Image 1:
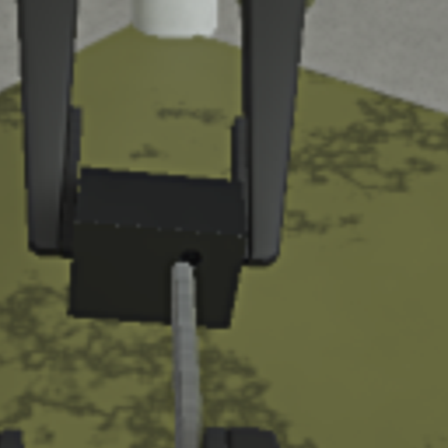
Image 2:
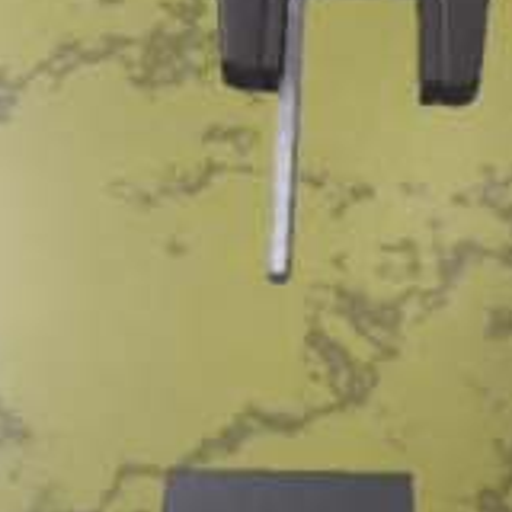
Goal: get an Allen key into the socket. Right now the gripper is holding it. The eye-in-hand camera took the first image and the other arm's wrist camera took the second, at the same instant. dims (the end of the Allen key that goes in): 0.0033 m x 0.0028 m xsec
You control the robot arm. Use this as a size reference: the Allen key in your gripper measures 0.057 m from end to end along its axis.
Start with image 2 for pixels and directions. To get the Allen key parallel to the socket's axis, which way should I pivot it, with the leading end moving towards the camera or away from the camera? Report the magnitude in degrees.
Towards, 3 degrees
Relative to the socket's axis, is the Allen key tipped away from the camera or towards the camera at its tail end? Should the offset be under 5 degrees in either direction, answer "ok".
ok
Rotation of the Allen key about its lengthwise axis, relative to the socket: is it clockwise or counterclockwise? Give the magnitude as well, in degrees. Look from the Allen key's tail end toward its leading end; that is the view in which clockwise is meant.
Hard to tell from this view: probably between 38 degrees clockwise and 18 degrees counterclockwise. I'd look again from closer, or from another side.
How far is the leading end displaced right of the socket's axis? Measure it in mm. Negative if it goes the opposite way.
1.7
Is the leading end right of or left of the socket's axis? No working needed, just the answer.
Right
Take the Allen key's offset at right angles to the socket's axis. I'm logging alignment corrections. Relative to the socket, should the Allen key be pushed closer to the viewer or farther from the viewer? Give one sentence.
It should be pushed farther from the viewer.
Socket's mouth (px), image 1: x=190, y=259
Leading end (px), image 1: x=181, y=268
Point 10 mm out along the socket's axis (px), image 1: x=191, y=299
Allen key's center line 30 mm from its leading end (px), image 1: x=188, y=424
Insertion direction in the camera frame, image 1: [-0.01, -0.54, 0.84]
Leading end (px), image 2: x=278, y=279
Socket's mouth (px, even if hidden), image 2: x=247, y=489
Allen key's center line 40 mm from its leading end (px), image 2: x=291, y=51
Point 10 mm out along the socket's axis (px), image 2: x=253, y=417
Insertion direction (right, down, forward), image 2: [-0.03, 0.82, -0.58]
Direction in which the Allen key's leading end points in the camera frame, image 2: [-0.02, 0.85, -0.53]
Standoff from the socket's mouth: 21.1 mm
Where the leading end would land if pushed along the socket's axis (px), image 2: x=266, y=433
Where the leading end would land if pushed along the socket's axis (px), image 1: x=180, y=183
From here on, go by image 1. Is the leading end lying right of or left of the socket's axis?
Left
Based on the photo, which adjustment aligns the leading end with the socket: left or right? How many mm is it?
Right, 1.4 mm
